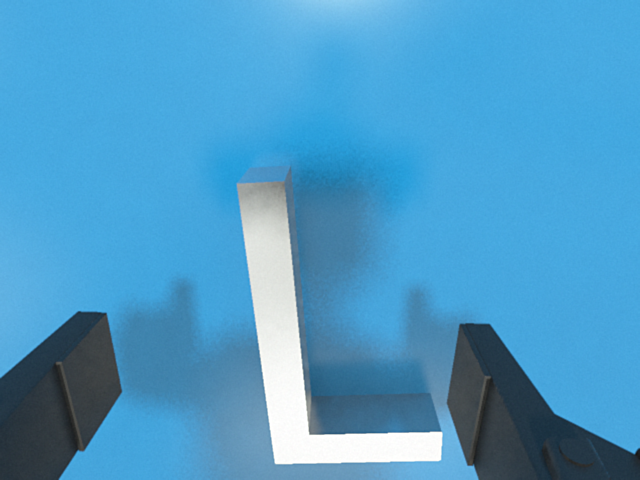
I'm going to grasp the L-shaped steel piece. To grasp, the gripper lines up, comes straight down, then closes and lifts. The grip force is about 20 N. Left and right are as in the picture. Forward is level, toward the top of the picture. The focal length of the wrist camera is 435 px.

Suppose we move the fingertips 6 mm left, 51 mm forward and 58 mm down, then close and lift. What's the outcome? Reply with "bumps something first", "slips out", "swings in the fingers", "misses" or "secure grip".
misses

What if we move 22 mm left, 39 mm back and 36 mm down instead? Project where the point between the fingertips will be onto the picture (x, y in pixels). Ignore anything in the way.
(234, 382)
